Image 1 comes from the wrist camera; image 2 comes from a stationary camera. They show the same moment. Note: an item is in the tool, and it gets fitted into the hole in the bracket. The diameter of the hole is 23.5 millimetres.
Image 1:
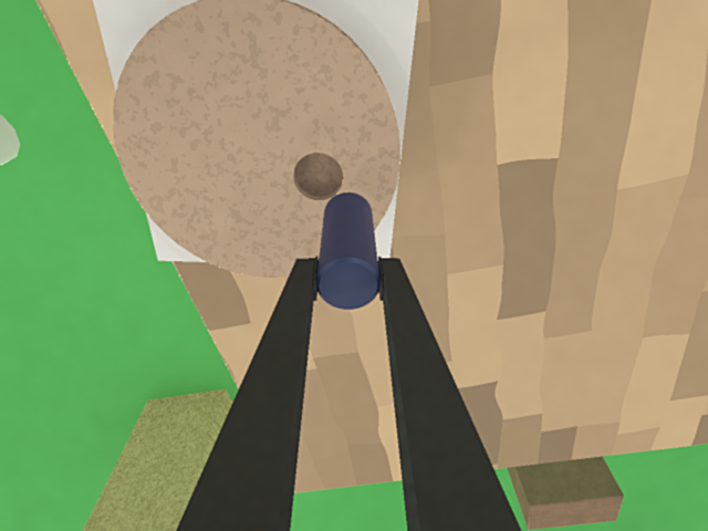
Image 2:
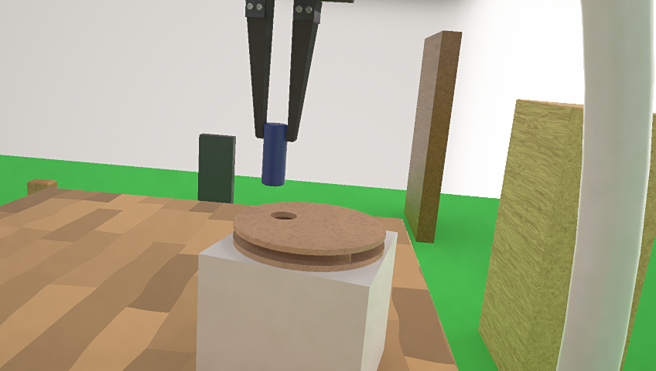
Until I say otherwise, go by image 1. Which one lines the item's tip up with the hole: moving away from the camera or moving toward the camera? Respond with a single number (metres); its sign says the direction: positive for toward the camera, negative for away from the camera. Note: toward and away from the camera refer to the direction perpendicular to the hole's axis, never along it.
0.005
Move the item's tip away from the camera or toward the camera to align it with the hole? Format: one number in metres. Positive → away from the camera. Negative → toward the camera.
-0.005
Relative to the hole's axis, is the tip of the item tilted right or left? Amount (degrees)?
0.0°
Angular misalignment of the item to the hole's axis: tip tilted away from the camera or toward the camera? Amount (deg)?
0.0°
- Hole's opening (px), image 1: [318, 177]
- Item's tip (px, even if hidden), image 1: [348, 213]
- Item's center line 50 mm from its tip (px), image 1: [348, 280]
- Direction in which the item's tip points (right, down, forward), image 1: [-0.01, -0.55, 0.84]
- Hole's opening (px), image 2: [283, 215]
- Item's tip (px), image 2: [272, 183]
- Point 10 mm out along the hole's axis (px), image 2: [284, 204]
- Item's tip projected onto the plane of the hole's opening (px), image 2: [271, 211]
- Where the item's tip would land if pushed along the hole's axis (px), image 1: [348, 190]
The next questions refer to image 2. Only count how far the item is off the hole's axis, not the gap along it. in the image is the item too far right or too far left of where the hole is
too far left
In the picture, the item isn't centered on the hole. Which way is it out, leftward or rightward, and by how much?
Leftward, 11 mm
